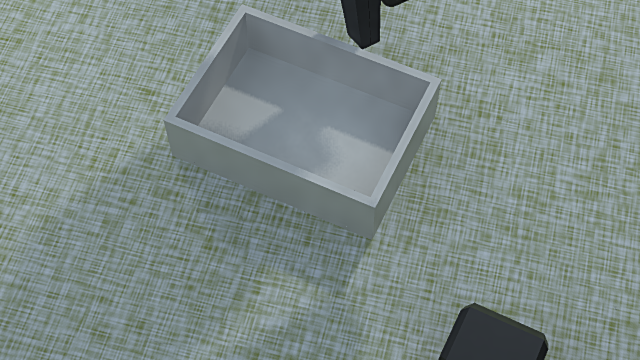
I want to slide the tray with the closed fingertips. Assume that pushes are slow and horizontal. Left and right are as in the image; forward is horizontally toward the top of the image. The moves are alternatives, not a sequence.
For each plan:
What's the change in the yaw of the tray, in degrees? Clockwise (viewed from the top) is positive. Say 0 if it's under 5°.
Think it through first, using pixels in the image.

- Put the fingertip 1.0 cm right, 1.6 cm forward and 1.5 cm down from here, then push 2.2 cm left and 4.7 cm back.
Center of mass: (304, 123)
Path: (382, 33) to (340, 107)
Looking along the push, its line passes 0.9 cm left of the center of mass.
Pushing on the left turns it clockwise.
Answer: 10

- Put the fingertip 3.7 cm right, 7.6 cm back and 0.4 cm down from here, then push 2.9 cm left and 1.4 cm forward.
Center of mass: (304, 123)
Path: (447, 174) to (382, 148)
Looking along the push, its line passes 0.1 cm right of the center of mass.
That leaves almost no lever to turn it.
Answer: 0

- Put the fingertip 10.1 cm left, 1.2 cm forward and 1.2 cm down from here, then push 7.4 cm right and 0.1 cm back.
Center of mass: (304, 123)
Path: (167, 37) to (311, 37)
Looking along the push, its line passes 5.6 cm left of the center of mass.
Pushing on the left turns it clockwise.
Answer: 29

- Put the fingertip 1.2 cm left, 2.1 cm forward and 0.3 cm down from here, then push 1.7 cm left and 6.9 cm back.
Center of mass: (304, 123)
Path: (339, 12) to (305, 123)
Looking along the push, its line passes 0.1 cm left of the center of mass.
That leaves almost no lever to turn it.
Answer: 0

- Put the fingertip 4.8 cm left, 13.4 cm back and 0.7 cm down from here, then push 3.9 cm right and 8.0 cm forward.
Center of mass: (304, 123)
Path: (259, 291) to (345, 137)
Looking along the push, its line passes 2.1 cm right of the center of mass.
Pushing on the right turns it counterclockwise.
Answer: -29

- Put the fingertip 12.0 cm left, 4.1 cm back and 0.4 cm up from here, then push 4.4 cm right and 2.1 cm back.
Center of mass: (304, 123)
Path: (113, 102) to (203, 139)
Looking along the push, its line passes 3.6 cm right of the center of mass.
Pushing on the right turns it counterclockwise.
Answer: -13

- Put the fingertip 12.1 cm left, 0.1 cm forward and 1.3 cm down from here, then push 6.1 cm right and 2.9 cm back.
Center of mass: (304, 123)
Path: (126, 55) to (242, 102)
Looking along the push, its line passes 0.1 cm left of the center of mass.
That leaves almost no lever to turn it.
Answer: 0
